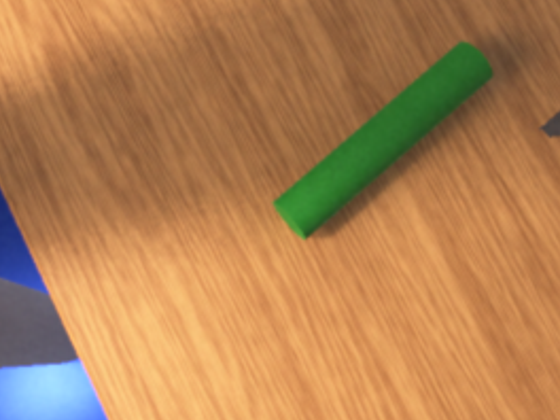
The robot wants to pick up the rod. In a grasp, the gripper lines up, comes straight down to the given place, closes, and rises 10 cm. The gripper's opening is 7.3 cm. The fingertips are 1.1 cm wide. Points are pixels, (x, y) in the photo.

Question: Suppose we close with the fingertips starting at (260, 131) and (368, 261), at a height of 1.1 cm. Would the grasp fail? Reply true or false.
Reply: false
